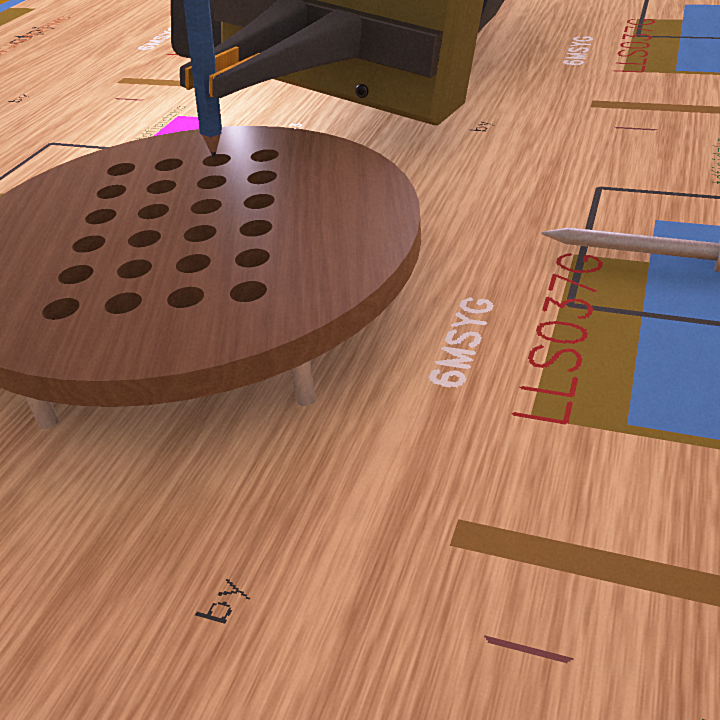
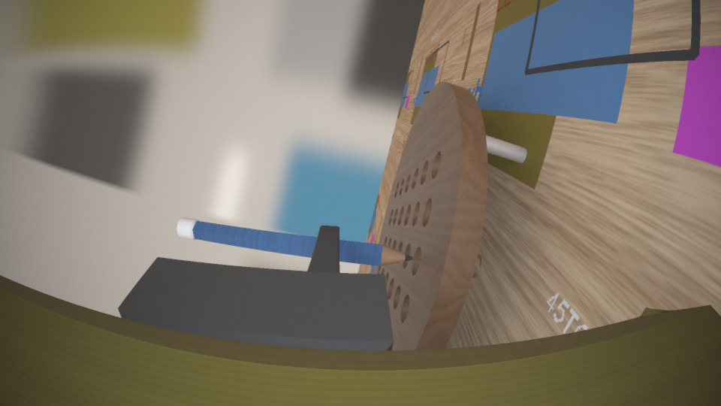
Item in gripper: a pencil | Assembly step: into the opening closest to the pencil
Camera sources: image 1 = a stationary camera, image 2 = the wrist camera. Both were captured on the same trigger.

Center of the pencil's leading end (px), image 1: (213, 156)
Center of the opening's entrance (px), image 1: (216, 160)
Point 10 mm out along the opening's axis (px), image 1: (210, 130)
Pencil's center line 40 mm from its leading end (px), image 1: (200, 35)
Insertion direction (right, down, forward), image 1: [0.08, 0.77, 0.63]
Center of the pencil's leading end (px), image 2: (412, 258)
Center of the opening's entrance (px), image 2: (416, 261)
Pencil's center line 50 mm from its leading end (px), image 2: (261, 240)
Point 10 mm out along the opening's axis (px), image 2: (385, 254)
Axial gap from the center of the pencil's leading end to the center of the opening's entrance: 1.3 mm
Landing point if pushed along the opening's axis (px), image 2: (416, 259)
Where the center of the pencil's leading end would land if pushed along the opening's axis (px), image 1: (214, 160)
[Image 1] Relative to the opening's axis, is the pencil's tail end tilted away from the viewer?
No
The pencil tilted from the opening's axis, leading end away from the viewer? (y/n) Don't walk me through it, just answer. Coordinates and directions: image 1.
Yes
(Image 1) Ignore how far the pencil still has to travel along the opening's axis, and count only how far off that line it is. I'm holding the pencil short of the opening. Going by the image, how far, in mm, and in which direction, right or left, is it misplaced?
0.6 mm, left
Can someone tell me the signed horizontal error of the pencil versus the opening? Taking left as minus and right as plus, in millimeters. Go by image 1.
-0.6 mm
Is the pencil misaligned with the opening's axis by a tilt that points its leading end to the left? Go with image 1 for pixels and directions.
Yes
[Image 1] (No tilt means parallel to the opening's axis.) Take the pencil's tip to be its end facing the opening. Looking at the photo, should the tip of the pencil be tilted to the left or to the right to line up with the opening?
To the right.
